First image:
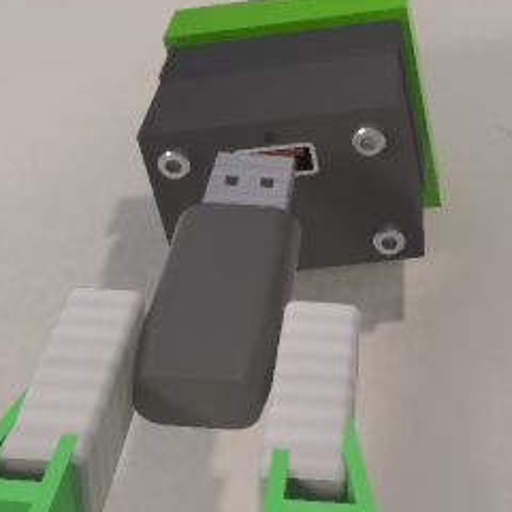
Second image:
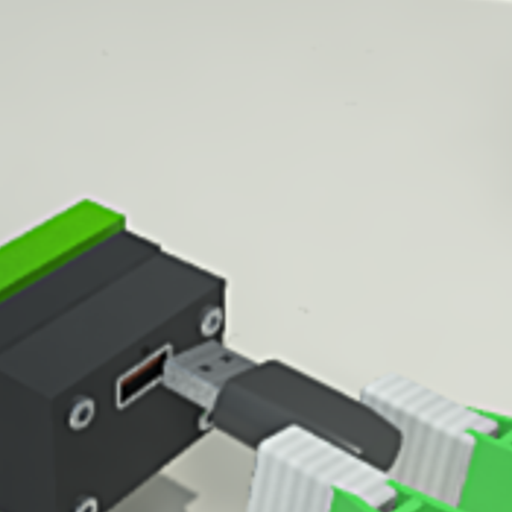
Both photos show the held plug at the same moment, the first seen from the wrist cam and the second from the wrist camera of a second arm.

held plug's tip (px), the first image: (256, 165)
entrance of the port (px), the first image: (275, 162)
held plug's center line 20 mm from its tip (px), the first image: (228, 277)
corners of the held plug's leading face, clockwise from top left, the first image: (217, 151), (295, 155), (295, 179), (218, 174)
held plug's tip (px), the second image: (186, 361)
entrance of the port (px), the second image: (144, 376)
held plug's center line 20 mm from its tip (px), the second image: (285, 414)
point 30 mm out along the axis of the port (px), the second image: (290, 452)
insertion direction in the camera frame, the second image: [-0.76, -0.35, 0.56]
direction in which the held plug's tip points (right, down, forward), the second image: [-0.74, -0.36, 0.57]
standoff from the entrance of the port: 9.1 mm
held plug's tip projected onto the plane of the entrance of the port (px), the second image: (143, 339)
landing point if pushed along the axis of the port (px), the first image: (265, 124)
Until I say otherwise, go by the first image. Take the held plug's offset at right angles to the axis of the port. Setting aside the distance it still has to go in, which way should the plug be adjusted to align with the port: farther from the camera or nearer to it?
Farther
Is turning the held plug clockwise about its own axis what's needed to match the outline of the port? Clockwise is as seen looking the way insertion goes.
no
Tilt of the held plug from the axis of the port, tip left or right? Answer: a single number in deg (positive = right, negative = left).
1.1
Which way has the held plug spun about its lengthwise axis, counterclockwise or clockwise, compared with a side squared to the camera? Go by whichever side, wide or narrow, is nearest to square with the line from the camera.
counterclockwise
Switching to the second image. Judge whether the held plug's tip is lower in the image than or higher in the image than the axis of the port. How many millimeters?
5.4 mm higher
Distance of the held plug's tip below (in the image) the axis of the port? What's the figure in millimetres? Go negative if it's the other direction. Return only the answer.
-5.4
